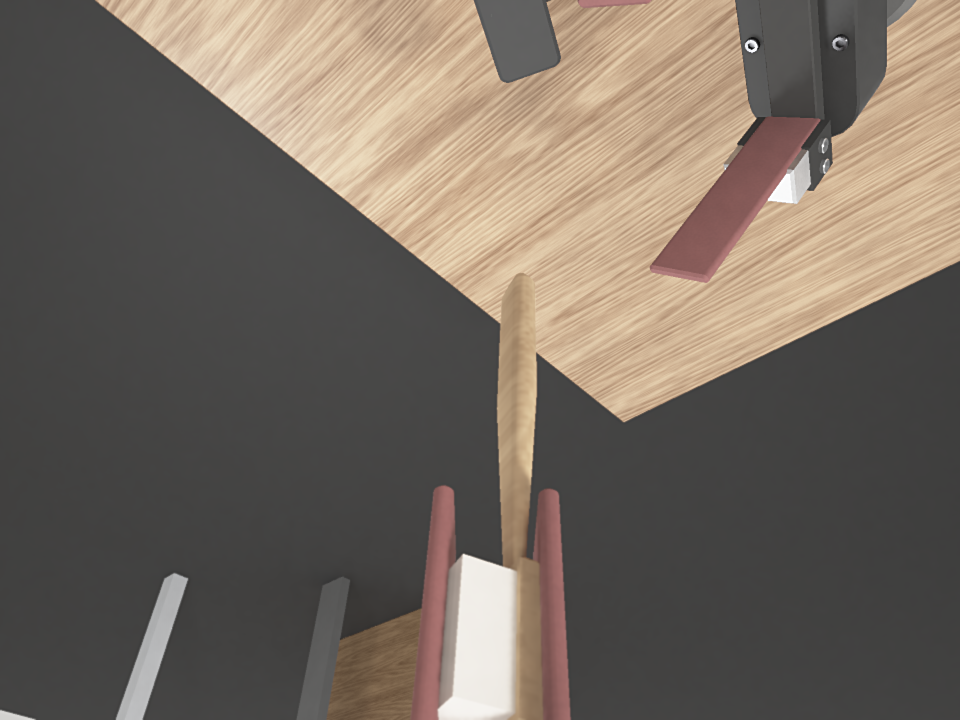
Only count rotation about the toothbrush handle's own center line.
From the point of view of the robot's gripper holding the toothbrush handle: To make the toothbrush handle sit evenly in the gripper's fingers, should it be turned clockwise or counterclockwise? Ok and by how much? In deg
Counterclockwise, 26.8°
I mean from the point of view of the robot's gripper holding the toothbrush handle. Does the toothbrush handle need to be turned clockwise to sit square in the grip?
No
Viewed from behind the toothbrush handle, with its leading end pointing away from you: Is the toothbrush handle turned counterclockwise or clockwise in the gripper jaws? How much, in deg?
Clockwise, 26.8°
